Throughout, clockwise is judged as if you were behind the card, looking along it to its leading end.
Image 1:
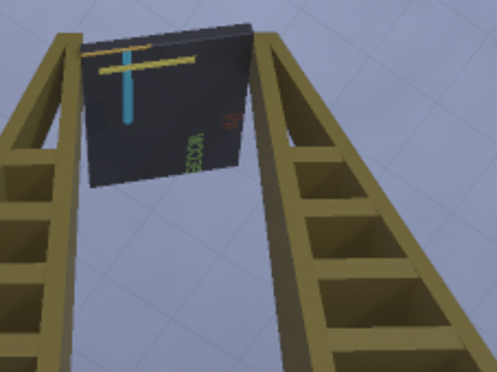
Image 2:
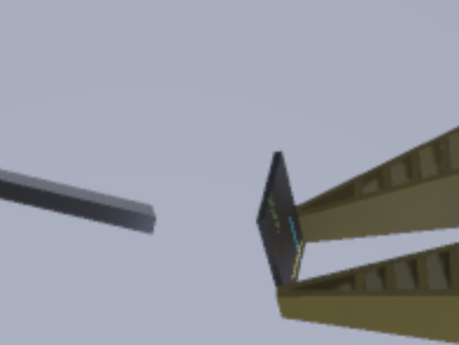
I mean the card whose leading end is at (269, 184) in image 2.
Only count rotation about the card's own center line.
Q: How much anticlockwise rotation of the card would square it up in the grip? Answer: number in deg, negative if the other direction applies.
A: -8.6
